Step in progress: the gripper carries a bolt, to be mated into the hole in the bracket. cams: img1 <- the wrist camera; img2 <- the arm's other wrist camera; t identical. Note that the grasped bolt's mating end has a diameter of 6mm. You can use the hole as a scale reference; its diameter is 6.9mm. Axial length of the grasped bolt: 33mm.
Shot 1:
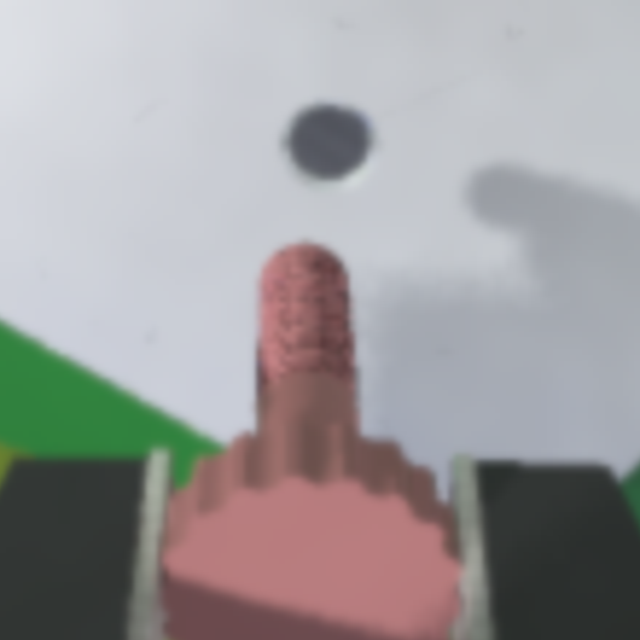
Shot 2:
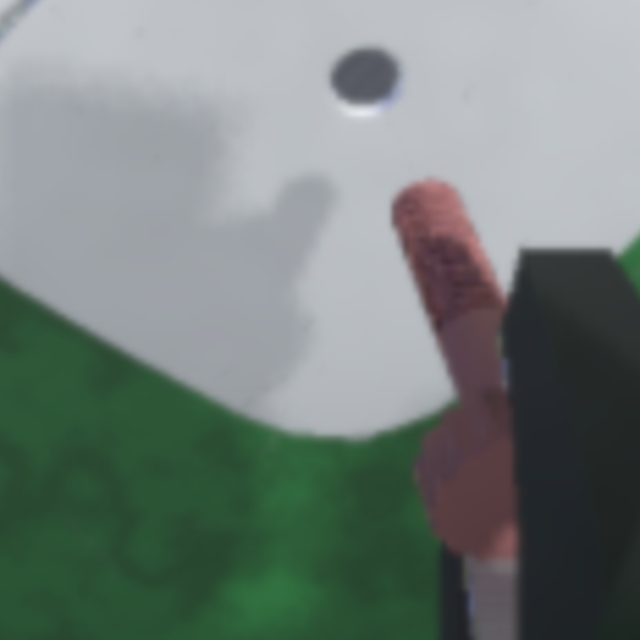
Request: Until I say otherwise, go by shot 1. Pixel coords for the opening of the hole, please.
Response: (329, 146)
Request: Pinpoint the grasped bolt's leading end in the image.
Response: (305, 280)
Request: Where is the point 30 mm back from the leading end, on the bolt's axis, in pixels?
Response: (309, 560)
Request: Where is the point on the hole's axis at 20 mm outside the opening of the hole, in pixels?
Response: (329, 255)
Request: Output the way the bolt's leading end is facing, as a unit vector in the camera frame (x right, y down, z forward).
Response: [-0.03, -0.63, 0.77]
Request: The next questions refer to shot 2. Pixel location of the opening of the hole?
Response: (366, 82)
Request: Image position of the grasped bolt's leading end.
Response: (424, 206)
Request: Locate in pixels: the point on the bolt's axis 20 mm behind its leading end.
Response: (489, 363)
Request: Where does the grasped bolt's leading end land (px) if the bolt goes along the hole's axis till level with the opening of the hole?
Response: (373, 68)
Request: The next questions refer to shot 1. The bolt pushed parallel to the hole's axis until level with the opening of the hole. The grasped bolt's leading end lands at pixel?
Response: (309, 141)
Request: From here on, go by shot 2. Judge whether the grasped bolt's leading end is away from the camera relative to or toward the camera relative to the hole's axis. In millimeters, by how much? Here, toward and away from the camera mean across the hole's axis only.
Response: toward, 1 mm
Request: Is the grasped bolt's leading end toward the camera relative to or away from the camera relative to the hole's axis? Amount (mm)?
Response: toward, 1 mm
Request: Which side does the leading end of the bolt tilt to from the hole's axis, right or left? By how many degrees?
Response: left, 1 degree
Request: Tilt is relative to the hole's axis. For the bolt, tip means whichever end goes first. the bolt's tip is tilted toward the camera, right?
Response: yes
